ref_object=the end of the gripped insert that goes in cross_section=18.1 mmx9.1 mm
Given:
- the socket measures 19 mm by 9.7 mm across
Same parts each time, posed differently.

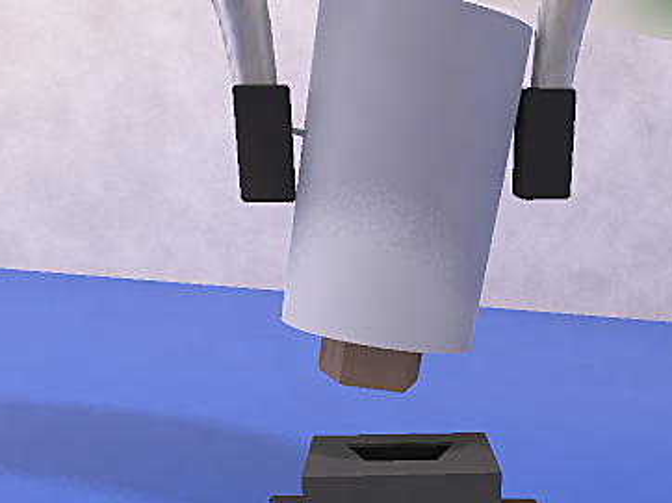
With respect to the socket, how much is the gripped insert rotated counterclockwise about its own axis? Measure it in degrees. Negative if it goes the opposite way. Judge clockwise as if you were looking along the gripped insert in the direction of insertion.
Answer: 5.3

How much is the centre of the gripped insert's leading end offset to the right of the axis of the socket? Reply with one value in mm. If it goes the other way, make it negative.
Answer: -5.2

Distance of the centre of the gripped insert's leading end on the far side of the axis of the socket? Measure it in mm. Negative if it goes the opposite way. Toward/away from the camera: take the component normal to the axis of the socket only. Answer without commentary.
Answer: -1.0

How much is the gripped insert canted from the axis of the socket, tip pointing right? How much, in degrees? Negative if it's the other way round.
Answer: -10.2

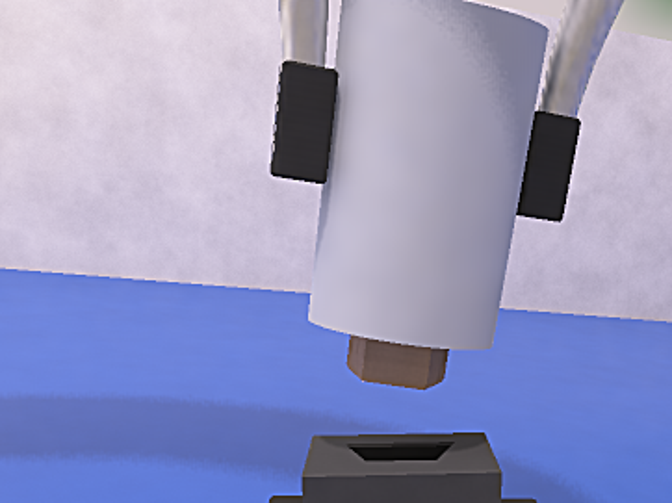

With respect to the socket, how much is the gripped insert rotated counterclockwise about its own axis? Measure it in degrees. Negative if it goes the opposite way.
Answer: -2.9

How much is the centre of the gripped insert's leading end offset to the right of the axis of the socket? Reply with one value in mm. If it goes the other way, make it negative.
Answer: -1.0

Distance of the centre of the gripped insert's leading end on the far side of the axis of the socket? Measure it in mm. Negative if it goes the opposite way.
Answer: 1.9

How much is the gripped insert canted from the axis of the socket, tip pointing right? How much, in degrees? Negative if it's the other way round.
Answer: -8.9

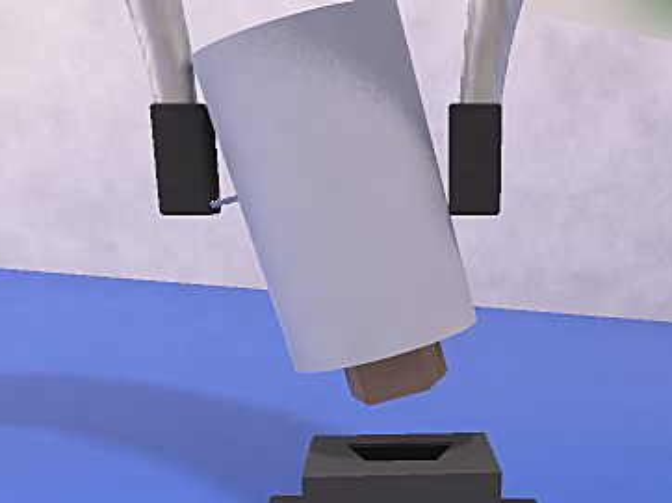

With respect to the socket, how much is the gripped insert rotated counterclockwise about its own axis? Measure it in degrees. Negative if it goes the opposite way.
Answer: -2.7

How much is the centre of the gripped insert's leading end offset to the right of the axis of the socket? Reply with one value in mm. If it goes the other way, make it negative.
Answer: 0.0

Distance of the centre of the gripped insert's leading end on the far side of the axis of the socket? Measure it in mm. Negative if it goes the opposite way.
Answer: 0.1

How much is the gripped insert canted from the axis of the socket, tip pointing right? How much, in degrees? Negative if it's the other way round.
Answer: 15.1

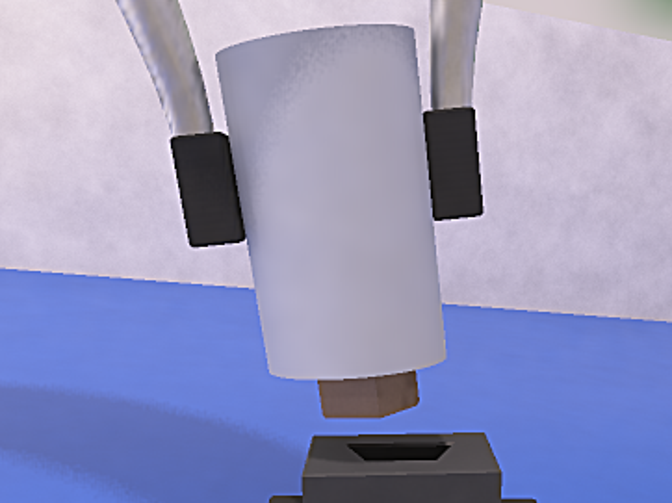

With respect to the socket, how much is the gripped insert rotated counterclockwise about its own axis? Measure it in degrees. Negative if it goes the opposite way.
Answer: -26.8

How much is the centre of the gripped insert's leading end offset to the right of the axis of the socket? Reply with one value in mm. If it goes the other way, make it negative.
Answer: -6.5

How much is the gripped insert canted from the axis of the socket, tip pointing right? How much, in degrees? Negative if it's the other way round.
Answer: 5.9

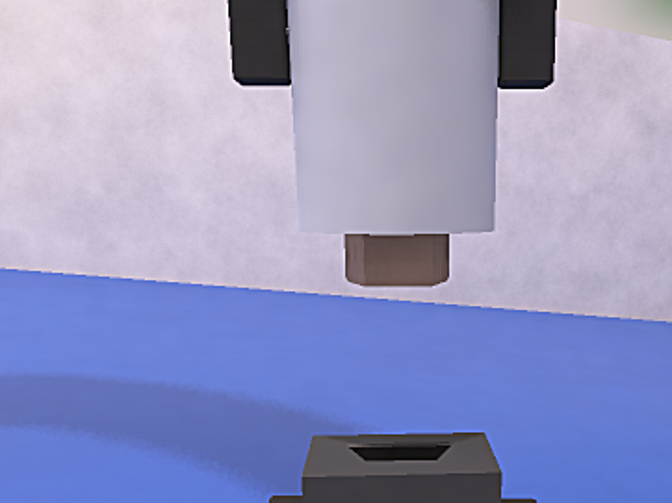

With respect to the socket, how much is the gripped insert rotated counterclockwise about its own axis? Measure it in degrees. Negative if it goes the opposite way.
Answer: 0.0

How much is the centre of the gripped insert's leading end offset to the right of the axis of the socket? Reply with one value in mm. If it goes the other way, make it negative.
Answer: 0.0

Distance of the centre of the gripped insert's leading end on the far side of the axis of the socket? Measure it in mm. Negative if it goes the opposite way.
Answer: 0.0

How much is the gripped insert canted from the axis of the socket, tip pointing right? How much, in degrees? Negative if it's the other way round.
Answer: 0.0

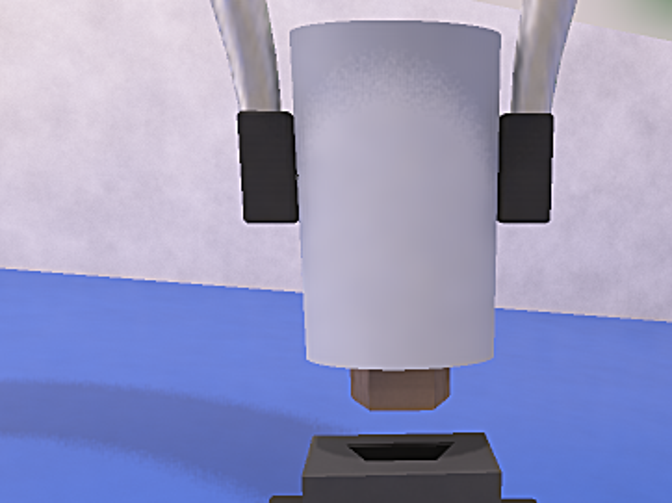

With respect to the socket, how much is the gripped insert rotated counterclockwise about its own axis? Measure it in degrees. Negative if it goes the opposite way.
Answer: 0.0

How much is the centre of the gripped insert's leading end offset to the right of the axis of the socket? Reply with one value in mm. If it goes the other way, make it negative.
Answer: 0.2

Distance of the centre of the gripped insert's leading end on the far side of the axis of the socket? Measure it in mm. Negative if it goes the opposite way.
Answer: -0.1

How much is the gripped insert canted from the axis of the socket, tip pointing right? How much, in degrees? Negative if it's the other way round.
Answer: 0.0

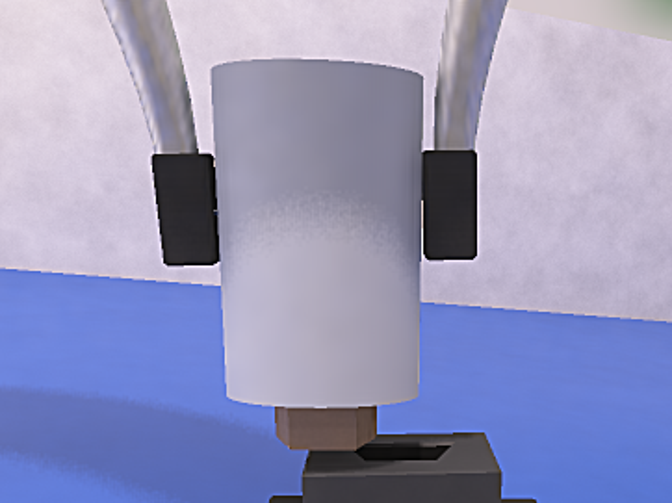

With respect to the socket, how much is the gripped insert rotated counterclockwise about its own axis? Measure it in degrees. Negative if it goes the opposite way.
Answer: -0.6

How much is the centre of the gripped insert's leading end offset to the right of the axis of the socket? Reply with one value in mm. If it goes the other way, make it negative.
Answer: -13.4

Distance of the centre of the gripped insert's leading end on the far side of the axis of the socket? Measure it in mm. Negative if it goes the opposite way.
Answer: -3.4

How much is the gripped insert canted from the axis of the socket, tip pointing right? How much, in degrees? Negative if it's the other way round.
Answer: -1.2
